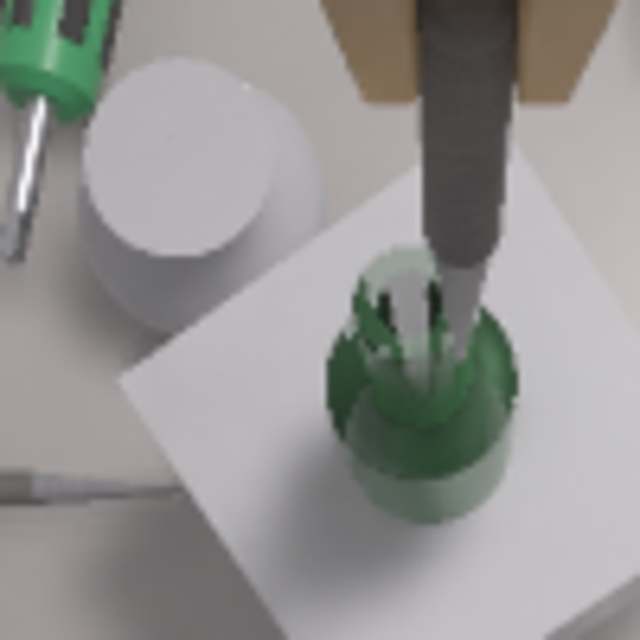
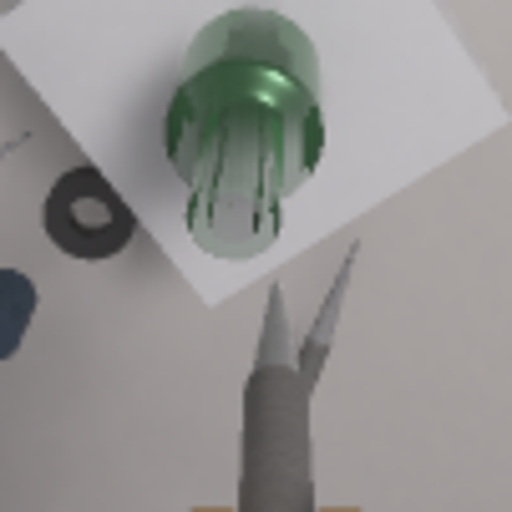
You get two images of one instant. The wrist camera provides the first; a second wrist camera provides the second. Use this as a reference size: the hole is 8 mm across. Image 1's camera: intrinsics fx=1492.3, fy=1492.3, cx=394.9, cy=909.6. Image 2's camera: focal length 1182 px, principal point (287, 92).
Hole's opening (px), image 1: (409, 304)
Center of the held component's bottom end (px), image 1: (459, 356)
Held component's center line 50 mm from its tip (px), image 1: (465, 132)
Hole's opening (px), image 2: (233, 218)
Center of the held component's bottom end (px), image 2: (275, 286)
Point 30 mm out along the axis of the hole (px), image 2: (220, 320)
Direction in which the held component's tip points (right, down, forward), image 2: [-0.01, -0.24, 0.97]
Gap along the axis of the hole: 6 mm
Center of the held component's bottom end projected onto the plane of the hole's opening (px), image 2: (276, 267)
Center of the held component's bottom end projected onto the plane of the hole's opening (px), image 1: (460, 370)
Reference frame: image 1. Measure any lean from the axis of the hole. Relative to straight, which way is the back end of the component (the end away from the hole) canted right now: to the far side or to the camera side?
Far side
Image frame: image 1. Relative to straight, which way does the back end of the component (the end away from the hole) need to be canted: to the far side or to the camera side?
Camera side
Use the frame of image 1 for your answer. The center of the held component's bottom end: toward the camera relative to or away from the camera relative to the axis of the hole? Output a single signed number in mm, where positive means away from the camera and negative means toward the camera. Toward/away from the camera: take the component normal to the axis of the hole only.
-9
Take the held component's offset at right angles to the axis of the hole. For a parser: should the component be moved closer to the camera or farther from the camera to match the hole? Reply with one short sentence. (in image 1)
It should be moved farther from the camera.
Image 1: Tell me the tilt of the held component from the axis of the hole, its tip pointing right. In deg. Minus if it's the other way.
-2
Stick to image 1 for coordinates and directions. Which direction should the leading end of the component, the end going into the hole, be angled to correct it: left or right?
right
